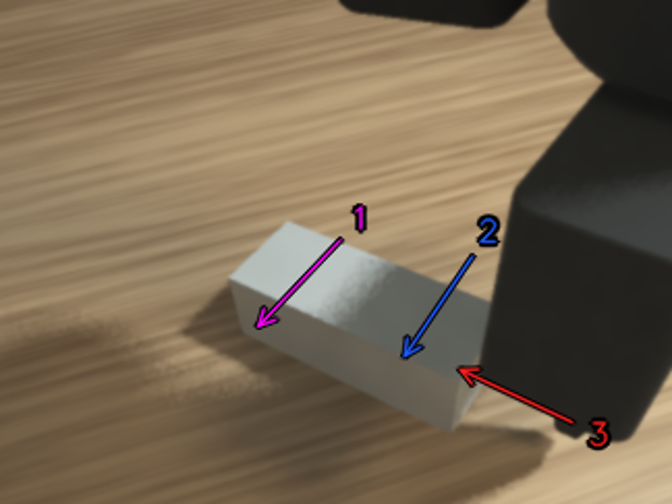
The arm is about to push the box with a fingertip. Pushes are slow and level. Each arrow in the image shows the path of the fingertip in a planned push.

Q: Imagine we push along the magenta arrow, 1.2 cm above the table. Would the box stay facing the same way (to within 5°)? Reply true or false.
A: false
